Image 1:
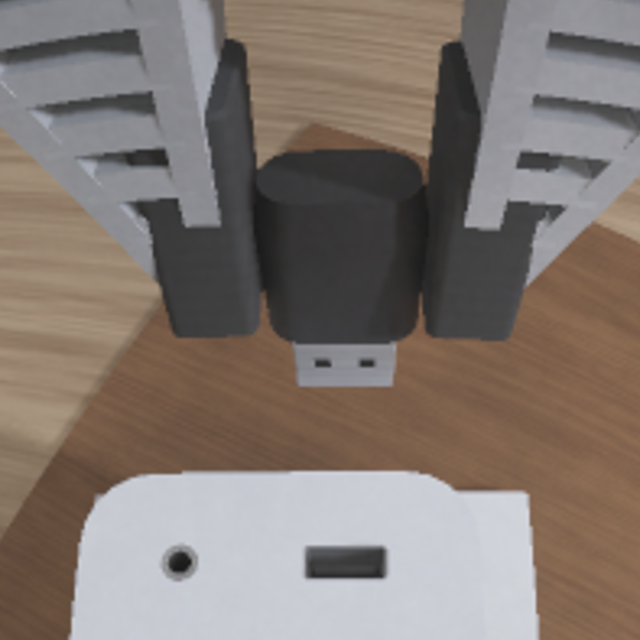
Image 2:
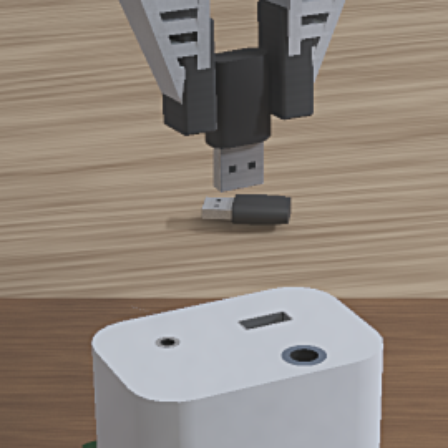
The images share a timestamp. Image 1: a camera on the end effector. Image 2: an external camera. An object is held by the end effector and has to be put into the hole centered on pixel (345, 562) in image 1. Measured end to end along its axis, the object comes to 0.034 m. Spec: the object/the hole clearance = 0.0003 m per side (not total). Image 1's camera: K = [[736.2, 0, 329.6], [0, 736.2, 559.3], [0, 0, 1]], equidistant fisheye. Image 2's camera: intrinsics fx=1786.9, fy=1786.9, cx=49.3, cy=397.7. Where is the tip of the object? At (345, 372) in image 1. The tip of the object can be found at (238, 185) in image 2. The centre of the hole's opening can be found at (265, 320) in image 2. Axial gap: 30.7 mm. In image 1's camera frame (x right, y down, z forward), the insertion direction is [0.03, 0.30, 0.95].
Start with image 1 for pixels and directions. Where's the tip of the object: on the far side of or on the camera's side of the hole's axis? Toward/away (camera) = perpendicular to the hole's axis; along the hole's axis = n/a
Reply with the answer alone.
Far side
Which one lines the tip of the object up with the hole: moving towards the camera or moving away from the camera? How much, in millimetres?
Towards, 15.8 mm
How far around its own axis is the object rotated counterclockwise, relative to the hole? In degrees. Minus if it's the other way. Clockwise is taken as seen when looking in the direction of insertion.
0
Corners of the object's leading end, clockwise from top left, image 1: (299, 358), (391, 357), (392, 387), (297, 387)
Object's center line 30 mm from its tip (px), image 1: (340, 205)
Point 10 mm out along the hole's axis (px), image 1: (344, 541)
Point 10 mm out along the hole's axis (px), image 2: (265, 284)
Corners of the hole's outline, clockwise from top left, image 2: (238, 321), (283, 311), (292, 319), (247, 329)
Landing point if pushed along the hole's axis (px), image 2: (239, 296)
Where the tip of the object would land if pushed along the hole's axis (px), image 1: (347, 471)
